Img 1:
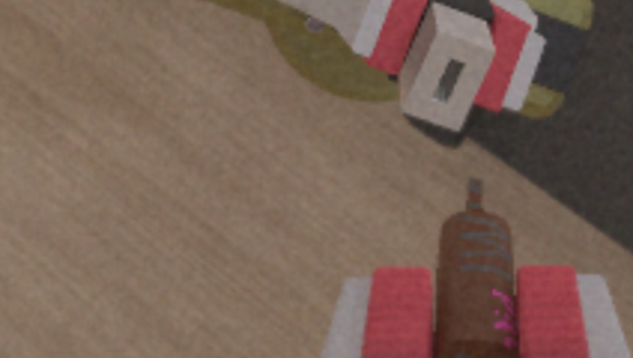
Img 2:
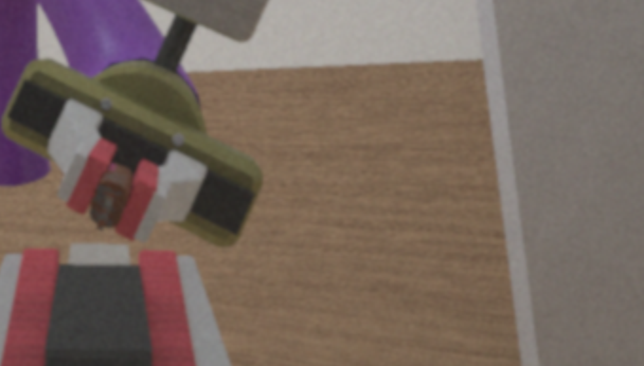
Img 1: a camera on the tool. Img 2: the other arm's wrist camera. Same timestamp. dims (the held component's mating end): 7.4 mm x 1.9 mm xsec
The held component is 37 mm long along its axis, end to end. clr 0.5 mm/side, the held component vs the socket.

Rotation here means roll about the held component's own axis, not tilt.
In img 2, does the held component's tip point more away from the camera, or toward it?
Toward
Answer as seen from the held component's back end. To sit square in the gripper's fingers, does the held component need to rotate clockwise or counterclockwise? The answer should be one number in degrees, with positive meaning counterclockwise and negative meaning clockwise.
+5.8
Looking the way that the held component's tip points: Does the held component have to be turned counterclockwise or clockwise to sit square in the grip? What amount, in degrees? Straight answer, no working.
Counterclockwise, 5.8 degrees
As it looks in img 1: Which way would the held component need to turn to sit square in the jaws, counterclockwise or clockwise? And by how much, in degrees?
Counterclockwise, 5.8 degrees
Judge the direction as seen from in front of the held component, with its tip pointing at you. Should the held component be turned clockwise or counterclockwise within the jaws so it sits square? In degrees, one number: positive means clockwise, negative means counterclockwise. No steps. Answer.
+5.8
